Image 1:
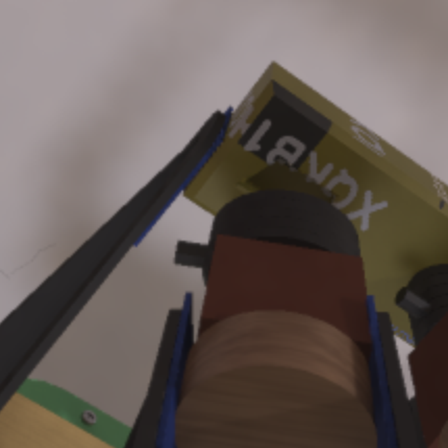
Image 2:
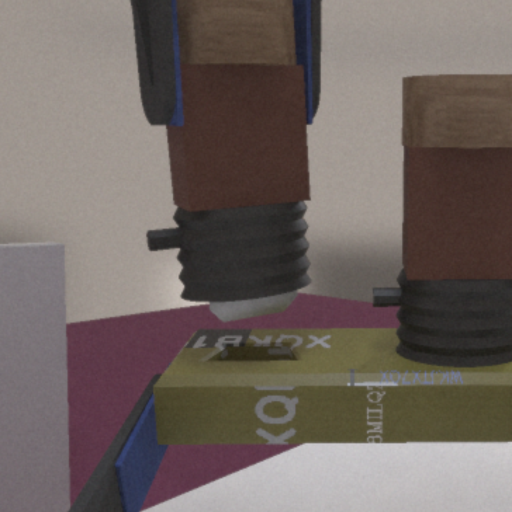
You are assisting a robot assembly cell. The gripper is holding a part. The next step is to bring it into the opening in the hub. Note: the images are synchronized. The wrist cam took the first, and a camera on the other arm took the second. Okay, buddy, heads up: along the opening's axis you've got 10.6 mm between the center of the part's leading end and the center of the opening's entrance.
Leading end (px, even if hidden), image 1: [286, 225]
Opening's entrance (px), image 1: [294, 196]
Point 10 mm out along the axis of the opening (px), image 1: [294, 216]
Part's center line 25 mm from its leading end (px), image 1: [283, 281]
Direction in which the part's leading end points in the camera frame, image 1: [0.01, -0.33, 0.95]
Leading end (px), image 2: [250, 313]
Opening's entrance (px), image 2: [254, 351]
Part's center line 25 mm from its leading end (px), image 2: [242, 208]
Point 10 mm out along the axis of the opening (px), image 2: [253, 312]
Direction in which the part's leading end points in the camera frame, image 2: [0.04, 0.98, 0.19]
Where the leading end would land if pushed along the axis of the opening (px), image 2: [251, 355]
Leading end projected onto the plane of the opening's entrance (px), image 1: [286, 204]
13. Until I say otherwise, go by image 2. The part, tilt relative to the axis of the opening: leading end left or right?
Right
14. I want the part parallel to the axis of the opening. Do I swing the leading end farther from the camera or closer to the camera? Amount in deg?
1° farther
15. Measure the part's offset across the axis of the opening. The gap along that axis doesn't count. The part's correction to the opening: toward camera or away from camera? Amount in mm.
Away from camera, 3 mm.
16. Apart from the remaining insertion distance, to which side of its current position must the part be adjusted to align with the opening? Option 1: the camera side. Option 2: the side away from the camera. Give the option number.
2
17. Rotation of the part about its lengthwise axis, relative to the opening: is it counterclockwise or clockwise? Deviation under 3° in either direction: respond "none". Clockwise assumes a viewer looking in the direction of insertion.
Counterclockwise
